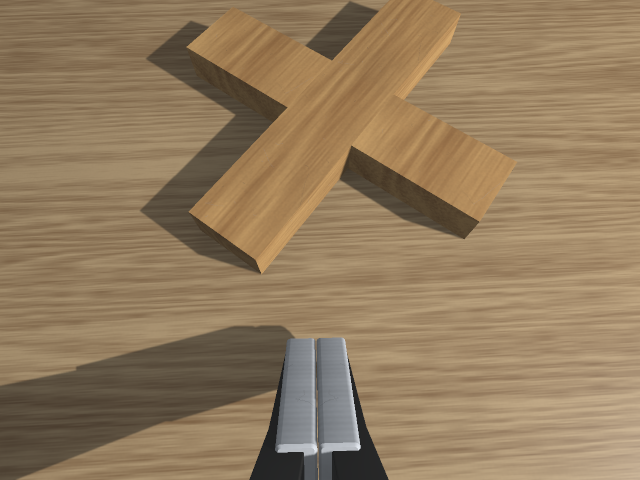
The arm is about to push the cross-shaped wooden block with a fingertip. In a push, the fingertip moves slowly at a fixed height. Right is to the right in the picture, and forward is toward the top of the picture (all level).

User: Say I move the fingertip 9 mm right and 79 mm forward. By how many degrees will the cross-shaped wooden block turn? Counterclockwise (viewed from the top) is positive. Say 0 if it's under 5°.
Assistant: 0

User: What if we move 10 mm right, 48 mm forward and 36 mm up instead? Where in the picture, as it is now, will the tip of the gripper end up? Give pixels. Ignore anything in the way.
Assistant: [358, 127]

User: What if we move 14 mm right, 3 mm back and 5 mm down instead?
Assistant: [368, 373]

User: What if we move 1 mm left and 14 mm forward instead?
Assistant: [311, 308]

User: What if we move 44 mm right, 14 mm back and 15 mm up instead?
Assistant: [514, 417]
